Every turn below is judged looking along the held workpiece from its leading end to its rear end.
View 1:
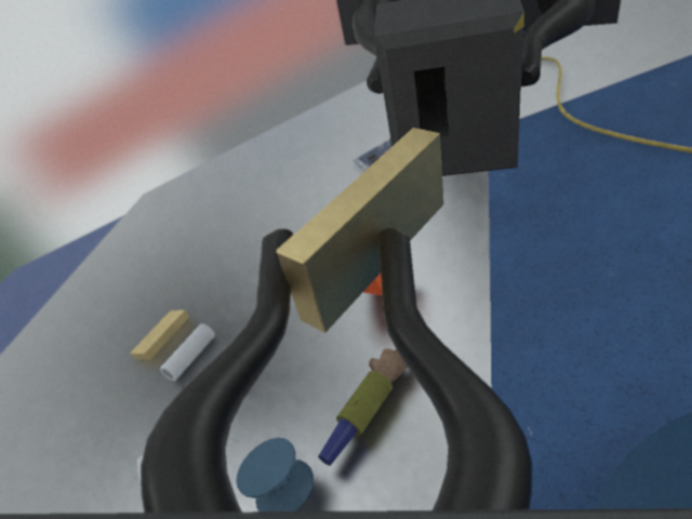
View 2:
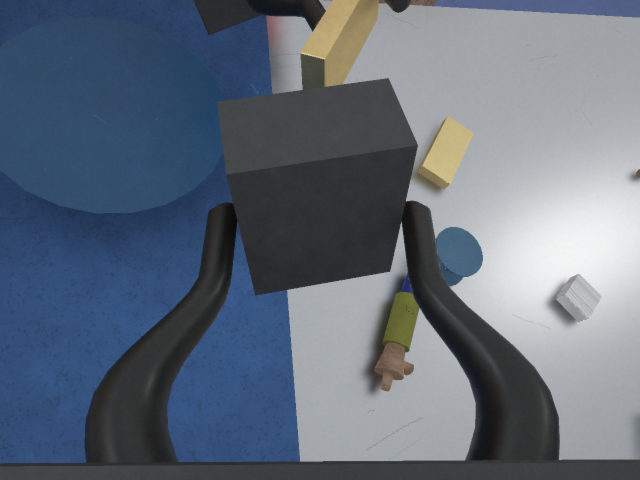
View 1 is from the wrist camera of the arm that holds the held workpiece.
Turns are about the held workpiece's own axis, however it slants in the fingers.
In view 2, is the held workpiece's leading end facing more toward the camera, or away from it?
toward
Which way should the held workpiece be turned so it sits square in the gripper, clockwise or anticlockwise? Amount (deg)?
13 deg anticlockwise
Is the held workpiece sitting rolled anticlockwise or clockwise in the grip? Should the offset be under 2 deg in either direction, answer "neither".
clockwise
